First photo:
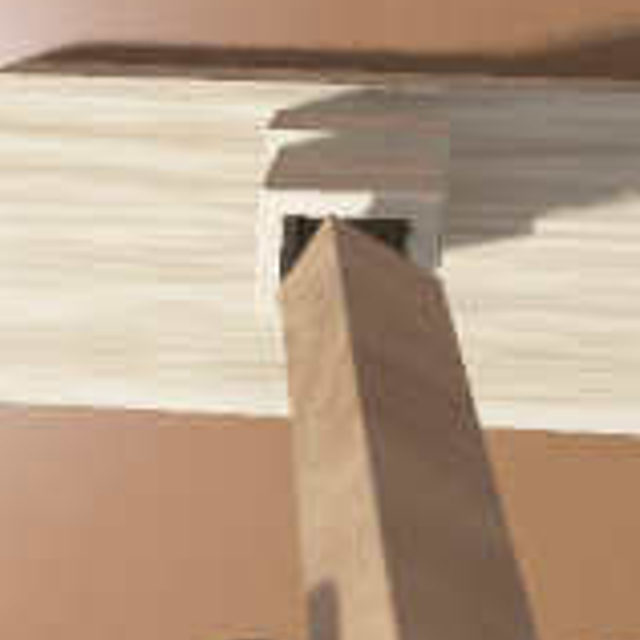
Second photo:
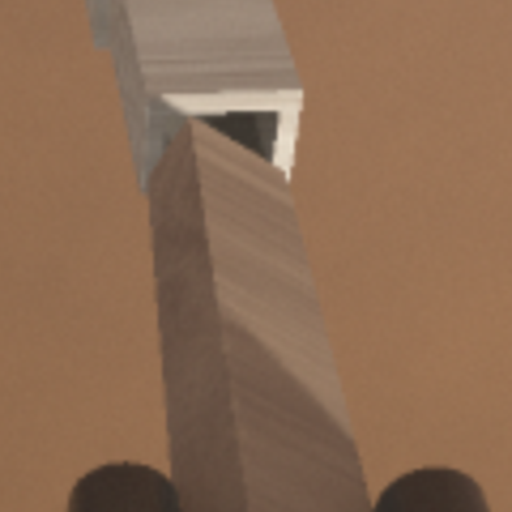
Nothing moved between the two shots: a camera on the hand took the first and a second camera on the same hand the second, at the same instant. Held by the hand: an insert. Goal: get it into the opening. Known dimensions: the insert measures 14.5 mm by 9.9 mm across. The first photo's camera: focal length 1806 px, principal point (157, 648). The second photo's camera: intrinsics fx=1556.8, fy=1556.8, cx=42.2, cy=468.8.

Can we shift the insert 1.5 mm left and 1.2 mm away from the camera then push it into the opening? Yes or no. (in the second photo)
No. That move goes the wrong way. Tilt the insert's rear end 13.5° away from the camera, pivoting on its tip. Twist it 30.3° counterclockwise, as seen from its rear end. Move the insert 1.5 mm right and 1.2 mm away from the camera. Then push it straight in.
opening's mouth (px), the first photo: (345, 263)
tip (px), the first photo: (360, 282)
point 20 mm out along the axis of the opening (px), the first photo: (340, 299)
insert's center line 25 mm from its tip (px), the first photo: (378, 386)
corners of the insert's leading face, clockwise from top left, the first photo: (329, 212), (441, 278), (389, 350), (279, 287)
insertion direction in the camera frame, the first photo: [0.12, -0.38, 0.92]
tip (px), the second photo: (215, 175)
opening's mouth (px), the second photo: (220, 145)
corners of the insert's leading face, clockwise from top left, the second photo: (189, 115), (285, 171), (240, 232), (146, 178)
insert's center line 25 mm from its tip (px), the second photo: (231, 266)
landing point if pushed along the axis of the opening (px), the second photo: (206, 141)
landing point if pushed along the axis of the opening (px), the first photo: (361, 270)
